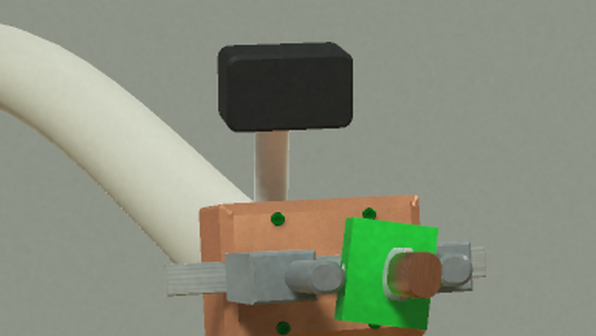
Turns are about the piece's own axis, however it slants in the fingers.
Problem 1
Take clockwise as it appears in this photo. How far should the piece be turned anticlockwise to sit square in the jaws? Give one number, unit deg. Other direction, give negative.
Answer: 10
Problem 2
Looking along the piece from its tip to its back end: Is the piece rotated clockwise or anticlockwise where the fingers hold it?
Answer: clockwise
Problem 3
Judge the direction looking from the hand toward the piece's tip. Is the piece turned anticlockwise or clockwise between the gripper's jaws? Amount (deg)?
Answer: 10° anticlockwise
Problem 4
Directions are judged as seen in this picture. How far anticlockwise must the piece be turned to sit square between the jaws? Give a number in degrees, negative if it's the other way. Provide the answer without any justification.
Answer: 10
